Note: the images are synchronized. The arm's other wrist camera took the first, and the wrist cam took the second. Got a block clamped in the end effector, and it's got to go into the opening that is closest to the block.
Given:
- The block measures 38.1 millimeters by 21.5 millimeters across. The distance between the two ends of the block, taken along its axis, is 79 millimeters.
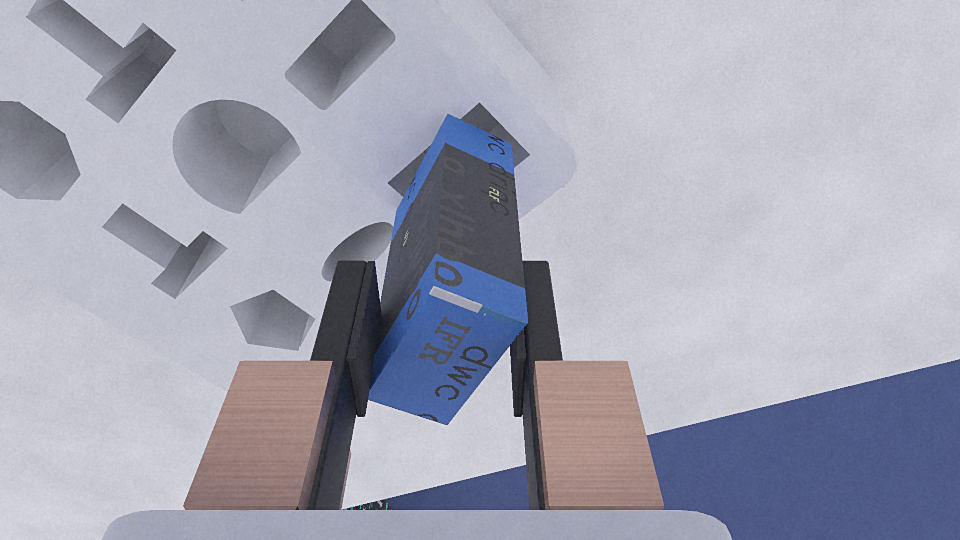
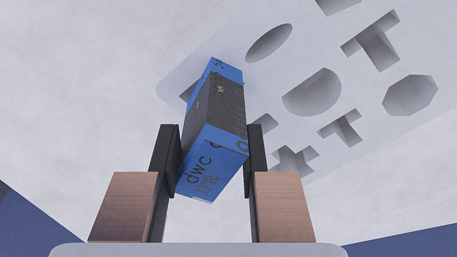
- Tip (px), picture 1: (451, 177)
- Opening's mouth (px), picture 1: (457, 169)
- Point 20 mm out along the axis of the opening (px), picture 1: (455, 203)
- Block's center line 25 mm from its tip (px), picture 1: (449, 223)
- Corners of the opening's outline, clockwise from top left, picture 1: (387, 183), (479, 102), (530, 154), (438, 227)
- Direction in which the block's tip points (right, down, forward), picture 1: [0.00, -0.62, 0.78]
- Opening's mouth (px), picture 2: (211, 90)
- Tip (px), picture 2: (213, 86)
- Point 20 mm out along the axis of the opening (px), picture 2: (210, 107)
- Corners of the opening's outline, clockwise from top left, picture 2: (178, 96), (220, 60), (244, 83), (202, 116)
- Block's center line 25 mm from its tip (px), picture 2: (212, 108)
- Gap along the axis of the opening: 0.5 mm
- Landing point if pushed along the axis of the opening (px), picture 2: (213, 86)
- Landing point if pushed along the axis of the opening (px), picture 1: (451, 177)
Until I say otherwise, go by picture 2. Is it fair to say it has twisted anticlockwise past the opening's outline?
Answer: Yes
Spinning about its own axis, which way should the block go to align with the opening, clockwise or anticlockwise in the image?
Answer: It should go clockwise.
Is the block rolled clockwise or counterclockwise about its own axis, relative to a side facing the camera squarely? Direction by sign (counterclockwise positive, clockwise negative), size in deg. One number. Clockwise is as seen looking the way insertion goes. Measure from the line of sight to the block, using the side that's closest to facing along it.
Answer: -22.9
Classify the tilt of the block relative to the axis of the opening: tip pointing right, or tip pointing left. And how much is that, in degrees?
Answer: 0.3° right
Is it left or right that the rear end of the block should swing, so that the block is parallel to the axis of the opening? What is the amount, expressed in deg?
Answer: 0.3° right
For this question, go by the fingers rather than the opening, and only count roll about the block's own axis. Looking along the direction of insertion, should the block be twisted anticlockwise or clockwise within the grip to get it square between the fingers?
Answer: anticlockwise
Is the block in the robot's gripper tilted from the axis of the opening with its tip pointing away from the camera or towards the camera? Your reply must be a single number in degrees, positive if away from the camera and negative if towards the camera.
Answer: +1.0
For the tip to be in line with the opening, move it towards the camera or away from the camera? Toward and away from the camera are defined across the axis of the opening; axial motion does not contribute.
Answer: Away
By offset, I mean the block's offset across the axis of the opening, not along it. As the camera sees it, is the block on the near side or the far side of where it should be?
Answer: the near side
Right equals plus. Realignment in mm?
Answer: -1.6 mm
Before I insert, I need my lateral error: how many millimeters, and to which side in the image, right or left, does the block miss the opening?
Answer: 1.6 mm, right
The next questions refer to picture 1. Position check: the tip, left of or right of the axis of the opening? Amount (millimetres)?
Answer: 1.7 mm left
